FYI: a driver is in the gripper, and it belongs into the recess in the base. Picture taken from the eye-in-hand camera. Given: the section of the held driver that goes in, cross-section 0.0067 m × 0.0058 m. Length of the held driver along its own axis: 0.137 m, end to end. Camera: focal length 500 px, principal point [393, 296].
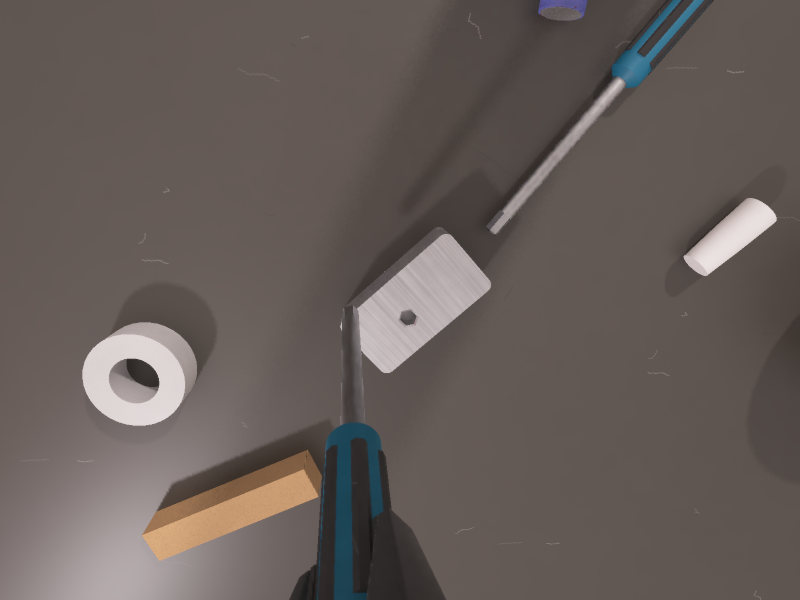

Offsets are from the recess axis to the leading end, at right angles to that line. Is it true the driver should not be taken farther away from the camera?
No
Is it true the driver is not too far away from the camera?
Yes
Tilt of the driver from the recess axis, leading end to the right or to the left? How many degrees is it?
2 degrees left
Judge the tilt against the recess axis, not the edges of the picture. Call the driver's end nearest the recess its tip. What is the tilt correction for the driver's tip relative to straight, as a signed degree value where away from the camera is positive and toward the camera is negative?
+6°
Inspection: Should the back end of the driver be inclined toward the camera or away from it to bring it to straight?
The back end should be inclined 6° toward the camera.
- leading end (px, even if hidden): [350, 312]
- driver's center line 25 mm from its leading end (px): [351, 339]
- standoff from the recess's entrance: 11.8 mm
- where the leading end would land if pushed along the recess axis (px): [351, 304]
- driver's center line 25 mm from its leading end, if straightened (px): [348, 332]
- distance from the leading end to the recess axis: 25.9 mm
